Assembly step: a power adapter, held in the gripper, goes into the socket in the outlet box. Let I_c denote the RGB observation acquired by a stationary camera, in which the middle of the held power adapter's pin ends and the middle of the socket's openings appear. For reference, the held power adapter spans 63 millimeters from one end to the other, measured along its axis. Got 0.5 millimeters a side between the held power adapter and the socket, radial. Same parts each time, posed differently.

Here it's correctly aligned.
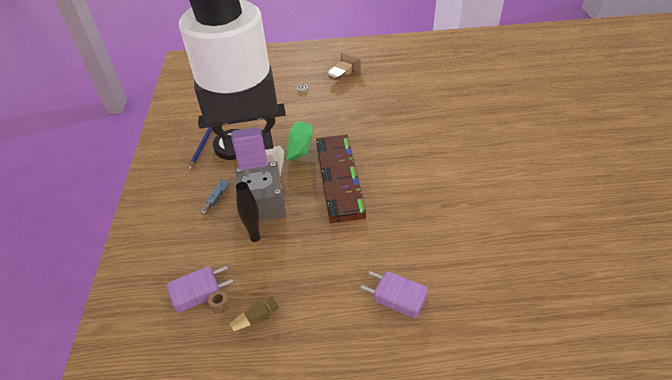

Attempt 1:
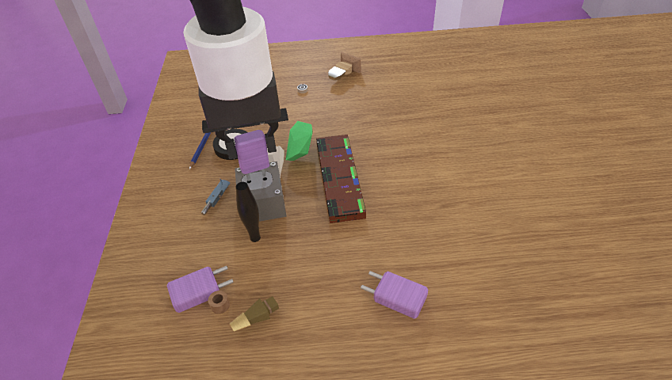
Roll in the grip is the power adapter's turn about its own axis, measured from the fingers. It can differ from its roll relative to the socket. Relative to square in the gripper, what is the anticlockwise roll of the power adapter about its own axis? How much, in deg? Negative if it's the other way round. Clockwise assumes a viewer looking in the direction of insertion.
12.5
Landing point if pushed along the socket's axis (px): (256, 178)
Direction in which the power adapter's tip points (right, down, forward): [0.01, 0.70, 0.72]

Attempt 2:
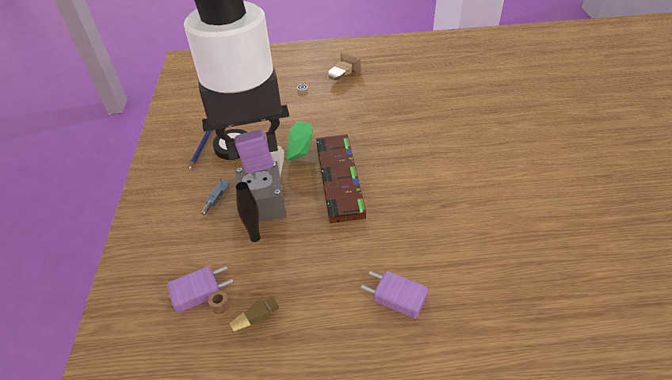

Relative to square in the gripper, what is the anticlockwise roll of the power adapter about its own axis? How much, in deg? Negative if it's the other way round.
0.0

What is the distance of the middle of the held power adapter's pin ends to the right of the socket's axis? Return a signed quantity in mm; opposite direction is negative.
8.1
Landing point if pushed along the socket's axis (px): (264, 180)
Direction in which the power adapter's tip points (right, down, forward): [0.14, 0.67, 0.73]

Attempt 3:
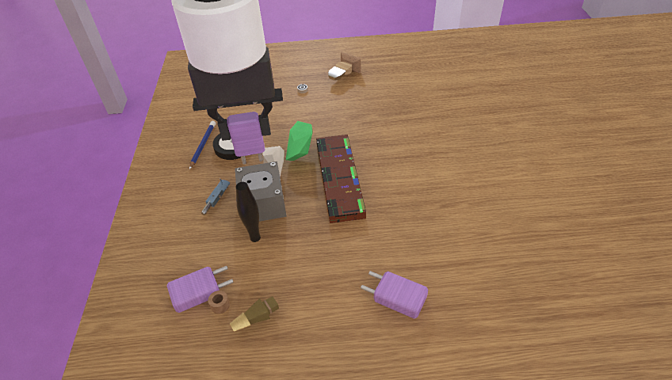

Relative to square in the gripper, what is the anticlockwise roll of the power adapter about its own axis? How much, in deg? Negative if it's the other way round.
3.3

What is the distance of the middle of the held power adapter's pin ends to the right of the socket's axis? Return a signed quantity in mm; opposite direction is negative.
0.1
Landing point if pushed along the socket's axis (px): (257, 180)
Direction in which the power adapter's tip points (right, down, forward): [0.05, 0.70, 0.72]

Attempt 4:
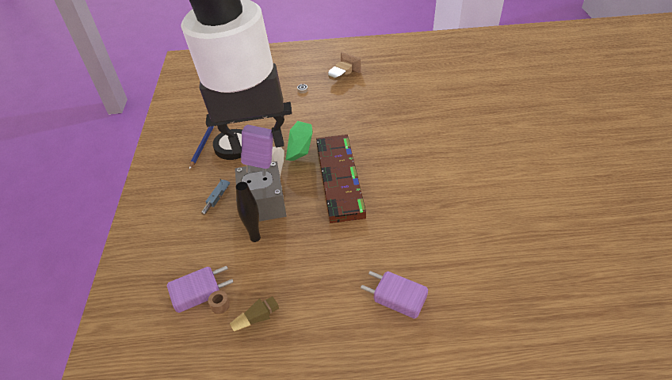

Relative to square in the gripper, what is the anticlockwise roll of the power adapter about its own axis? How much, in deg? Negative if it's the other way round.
-14.8

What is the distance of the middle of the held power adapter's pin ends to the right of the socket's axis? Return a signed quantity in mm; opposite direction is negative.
0.6
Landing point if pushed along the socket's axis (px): (257, 178)
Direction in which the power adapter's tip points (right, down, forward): [-0.14, 0.71, 0.69]

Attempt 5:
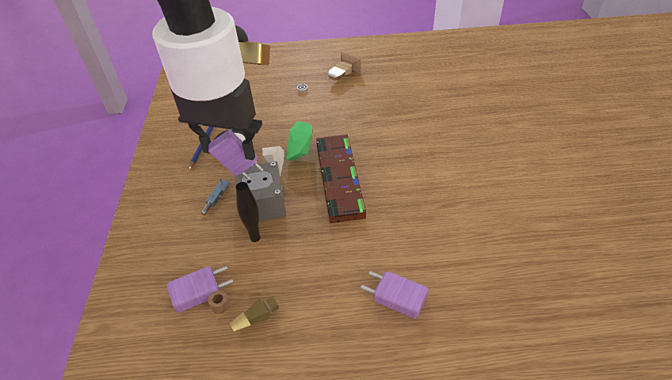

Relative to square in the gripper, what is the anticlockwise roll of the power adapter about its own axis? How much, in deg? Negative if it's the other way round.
28.2
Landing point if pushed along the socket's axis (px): (257, 180)
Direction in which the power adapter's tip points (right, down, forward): [0.54, 0.59, 0.61]

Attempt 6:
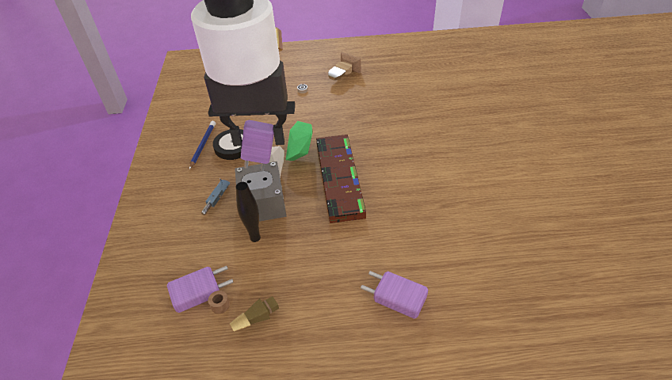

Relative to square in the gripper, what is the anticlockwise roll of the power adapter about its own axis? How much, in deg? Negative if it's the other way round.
-1.2

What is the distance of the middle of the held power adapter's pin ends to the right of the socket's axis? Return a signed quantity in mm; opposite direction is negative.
-0.4
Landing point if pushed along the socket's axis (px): (255, 176)
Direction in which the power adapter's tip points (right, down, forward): [-0.21, 0.71, 0.67]

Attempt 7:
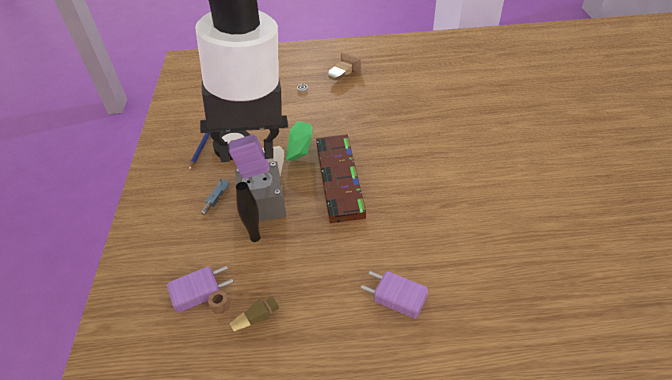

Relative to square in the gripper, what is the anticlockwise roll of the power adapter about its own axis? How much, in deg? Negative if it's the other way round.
0.0

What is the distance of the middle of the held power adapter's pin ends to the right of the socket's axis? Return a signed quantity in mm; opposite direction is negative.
4.1
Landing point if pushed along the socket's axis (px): (261, 182)
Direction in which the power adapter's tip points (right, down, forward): [0.21, 0.65, 0.73]
